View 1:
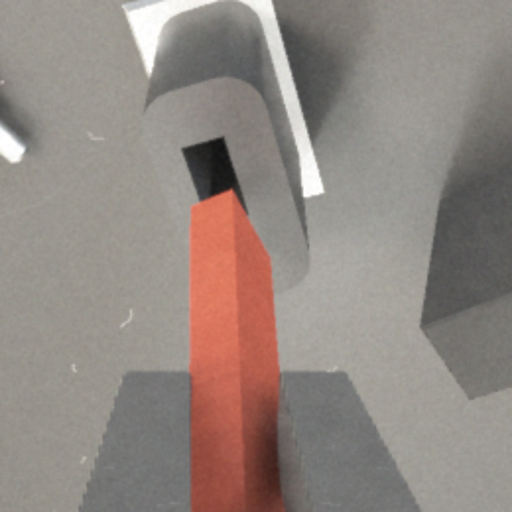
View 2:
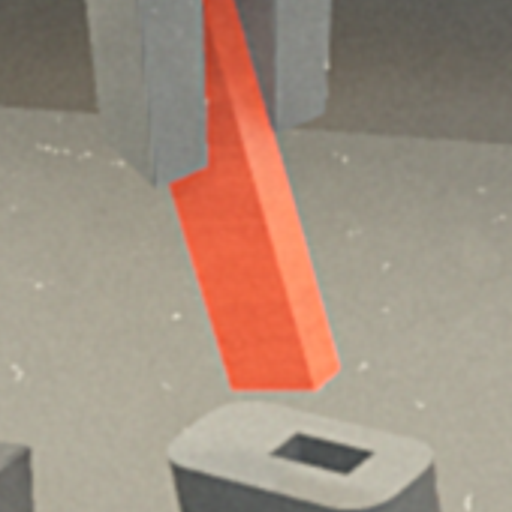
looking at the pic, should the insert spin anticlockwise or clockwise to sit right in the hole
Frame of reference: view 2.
clockwise
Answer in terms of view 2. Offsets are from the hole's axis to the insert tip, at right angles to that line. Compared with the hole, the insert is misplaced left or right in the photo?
Left
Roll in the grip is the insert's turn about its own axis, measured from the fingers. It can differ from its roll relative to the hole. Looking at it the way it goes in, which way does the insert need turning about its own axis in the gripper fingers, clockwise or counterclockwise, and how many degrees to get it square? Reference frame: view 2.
26° clockwise
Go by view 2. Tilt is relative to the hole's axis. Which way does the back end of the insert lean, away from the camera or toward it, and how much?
Away from the camera, 6 degrees.
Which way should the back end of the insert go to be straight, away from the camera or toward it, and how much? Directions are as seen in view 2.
Toward the camera, 6 degrees.
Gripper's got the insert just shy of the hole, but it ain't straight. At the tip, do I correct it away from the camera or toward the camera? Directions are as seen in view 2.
Away
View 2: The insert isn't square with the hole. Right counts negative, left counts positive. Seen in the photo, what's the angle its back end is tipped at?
6°
